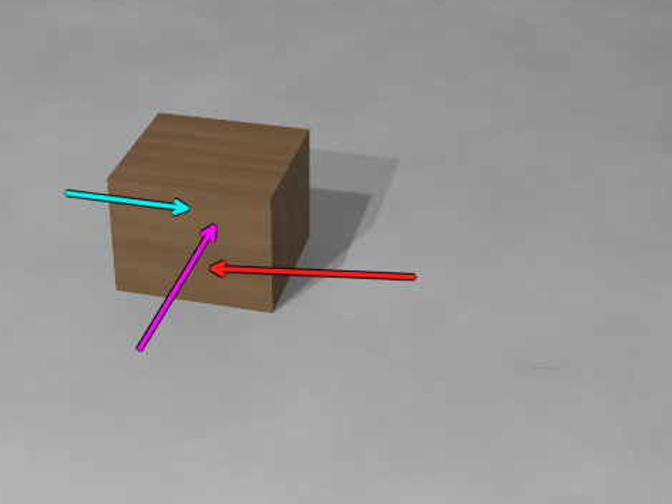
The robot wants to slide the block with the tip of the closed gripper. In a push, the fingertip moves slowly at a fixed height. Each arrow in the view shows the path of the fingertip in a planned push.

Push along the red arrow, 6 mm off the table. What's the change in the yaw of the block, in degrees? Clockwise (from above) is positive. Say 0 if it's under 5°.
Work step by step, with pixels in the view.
The push goes from (413, 277) to (212, 268).
In the view, it goes mostly left.
The center of mass is at (213, 209). Projected to the push's height, it's at (214, 241).
The push's line passes below the center of mass.
Pushing left, below the center of mass, turns it clockwise.
Answer: 23
